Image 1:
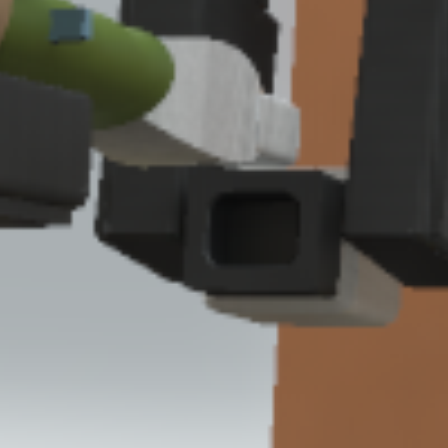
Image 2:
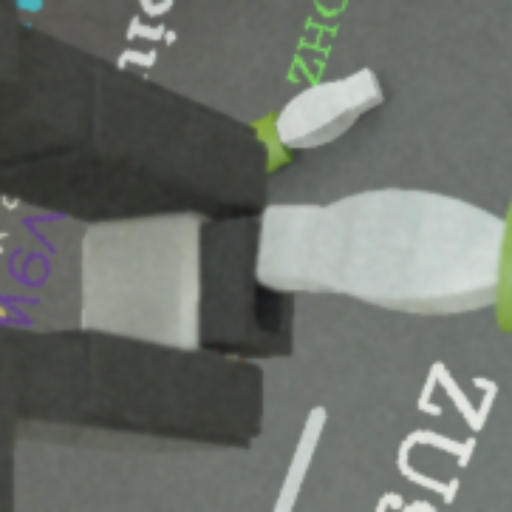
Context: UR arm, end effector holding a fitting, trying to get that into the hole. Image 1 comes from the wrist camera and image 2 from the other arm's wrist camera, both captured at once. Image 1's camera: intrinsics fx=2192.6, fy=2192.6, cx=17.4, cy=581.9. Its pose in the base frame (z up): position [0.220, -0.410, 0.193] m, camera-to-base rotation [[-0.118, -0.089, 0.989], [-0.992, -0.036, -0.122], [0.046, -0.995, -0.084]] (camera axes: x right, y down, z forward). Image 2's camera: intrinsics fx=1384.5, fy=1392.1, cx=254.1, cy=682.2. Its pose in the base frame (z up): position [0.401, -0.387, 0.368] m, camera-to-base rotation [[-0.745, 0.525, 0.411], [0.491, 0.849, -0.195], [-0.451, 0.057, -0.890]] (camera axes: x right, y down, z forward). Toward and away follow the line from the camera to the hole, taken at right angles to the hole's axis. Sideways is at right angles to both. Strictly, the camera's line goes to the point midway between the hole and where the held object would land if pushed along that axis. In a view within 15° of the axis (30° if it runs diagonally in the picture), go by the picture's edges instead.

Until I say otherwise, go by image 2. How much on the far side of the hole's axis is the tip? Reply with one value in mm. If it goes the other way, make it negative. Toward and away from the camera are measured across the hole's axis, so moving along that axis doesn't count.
-7.7
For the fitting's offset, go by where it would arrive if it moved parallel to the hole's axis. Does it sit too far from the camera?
No.
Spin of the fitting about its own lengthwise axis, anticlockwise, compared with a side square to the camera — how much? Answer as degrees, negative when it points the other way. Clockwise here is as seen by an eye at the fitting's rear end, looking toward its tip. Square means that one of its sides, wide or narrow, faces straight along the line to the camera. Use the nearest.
-10
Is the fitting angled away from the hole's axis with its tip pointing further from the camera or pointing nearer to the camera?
Further
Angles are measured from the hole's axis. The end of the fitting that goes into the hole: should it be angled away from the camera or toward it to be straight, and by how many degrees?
Toward the camera, 2°
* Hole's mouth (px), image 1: (251, 230)
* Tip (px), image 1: (263, 138)
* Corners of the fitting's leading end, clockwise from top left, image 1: (230, 111), (301, 106), (297, 165), (226, 169)
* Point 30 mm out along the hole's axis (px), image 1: (127, 185)
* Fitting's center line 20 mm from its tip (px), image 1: (158, 99)
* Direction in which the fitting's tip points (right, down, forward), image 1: [0.58, 0.02, 0.81]
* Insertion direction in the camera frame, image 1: [0.47, 0.00, 0.88]
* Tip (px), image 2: (273, 247)
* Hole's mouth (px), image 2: (270, 289)
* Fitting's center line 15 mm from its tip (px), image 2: (389, 253)
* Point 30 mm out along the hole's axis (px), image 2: (502, 268)
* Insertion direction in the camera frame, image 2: [-0.87, -0.06, 0.49]
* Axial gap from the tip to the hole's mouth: 5.1 mm
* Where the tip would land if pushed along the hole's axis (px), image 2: (235, 251)
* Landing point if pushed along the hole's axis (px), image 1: (282, 146)
